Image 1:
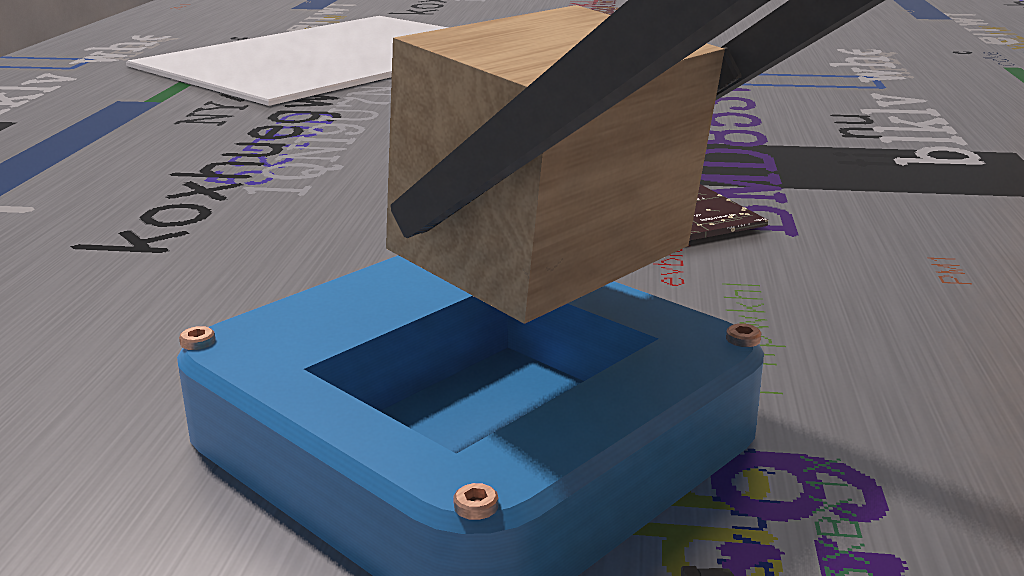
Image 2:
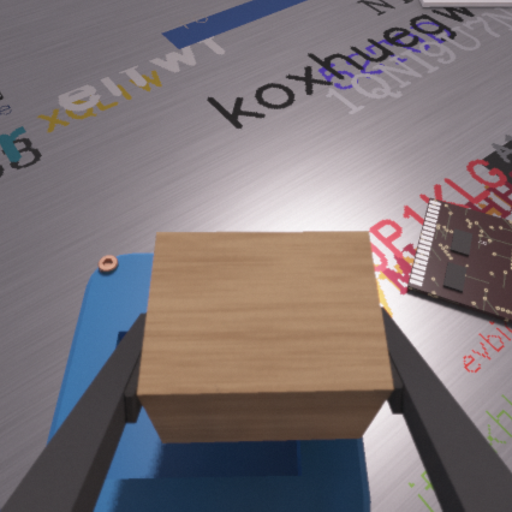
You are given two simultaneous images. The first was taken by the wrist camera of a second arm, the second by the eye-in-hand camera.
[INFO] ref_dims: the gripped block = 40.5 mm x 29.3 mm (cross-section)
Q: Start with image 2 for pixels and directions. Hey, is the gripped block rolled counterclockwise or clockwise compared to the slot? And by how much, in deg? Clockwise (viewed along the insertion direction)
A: counterclockwise, 0.7°

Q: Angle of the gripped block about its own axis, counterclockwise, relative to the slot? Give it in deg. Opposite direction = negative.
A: +0.7

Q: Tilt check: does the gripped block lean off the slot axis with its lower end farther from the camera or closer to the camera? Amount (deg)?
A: farther, 6.6°

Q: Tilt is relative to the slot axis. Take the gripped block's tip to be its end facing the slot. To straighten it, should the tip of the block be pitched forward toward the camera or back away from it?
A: The tip should be pitched forward toward the camera.
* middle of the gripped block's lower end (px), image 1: [541, 247]
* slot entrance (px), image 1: [485, 353]
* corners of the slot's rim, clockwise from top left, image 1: [303, 369], [507, 280], [659, 338], [456, 453]
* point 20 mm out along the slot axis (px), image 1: [483, 234]
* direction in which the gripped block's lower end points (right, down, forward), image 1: [-0.09, 0.88, 0.47]
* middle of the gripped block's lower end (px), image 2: [261, 367]
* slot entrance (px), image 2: [202, 397]
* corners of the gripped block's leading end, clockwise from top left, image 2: [174, 305], [346, 303], [361, 438], [162, 443]
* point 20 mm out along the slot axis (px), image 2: [195, 358]
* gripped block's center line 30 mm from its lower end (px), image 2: [264, 311]
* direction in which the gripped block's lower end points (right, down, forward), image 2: [-0.04, 0.63, 0.78]
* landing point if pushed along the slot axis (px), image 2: [261, 392]
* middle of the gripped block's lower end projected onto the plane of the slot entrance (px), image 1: [541, 322]

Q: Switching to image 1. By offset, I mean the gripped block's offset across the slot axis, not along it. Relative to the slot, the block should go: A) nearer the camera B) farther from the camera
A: A

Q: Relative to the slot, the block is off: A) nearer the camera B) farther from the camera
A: B
